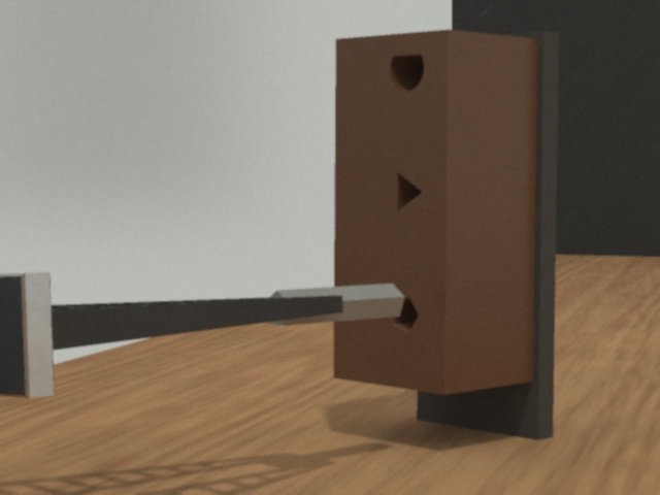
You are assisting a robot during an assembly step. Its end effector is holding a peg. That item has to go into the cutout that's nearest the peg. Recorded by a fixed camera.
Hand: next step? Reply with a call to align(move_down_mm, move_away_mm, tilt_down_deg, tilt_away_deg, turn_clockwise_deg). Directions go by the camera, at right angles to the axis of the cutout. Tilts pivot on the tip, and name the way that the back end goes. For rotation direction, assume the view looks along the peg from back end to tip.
align(3.8, 7.5, 0, 0, 18)

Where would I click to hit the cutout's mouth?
(404, 314)

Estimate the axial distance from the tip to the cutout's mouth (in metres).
0.012 m

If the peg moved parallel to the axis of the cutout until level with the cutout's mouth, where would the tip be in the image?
(423, 298)

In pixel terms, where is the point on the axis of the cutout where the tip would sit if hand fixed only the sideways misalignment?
(373, 317)
